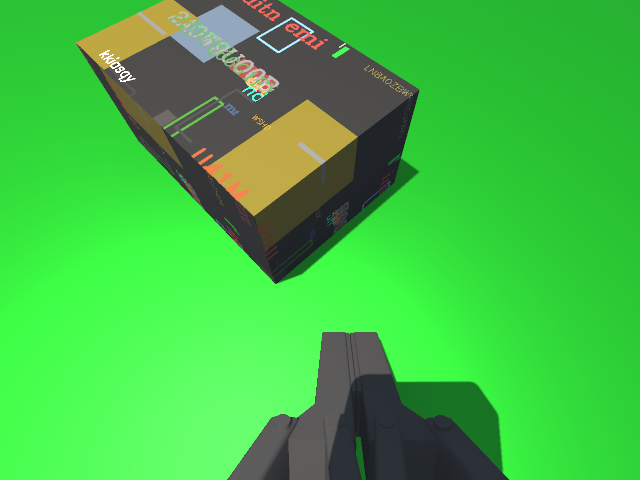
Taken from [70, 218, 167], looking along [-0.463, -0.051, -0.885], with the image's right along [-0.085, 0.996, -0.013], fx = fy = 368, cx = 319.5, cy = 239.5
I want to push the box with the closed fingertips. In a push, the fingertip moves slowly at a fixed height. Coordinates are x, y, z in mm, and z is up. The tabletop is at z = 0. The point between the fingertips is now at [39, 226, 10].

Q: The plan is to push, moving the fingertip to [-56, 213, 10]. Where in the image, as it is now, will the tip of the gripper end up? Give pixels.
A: [333, 168]

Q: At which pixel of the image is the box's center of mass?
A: [251, 120]

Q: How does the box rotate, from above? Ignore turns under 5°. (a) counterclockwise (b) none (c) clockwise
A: a
